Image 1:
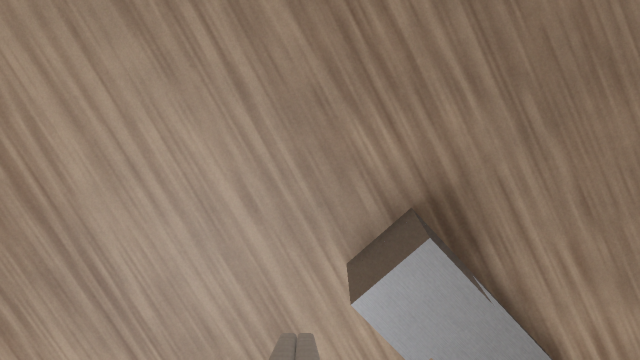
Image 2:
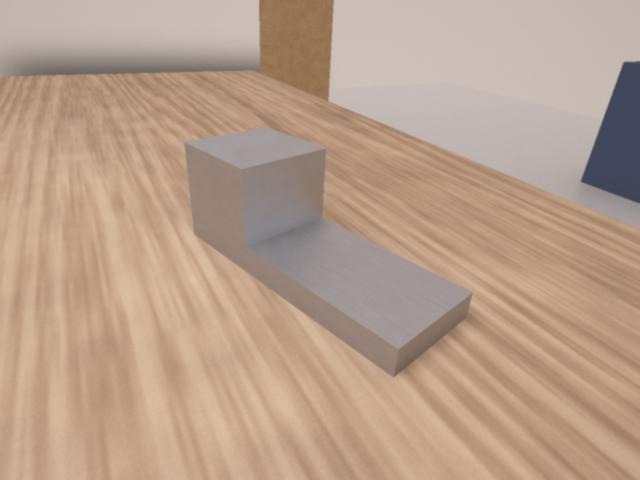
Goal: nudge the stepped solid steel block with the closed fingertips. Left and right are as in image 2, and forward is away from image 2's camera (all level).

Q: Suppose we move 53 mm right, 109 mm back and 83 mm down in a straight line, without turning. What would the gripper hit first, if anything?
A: Nothing
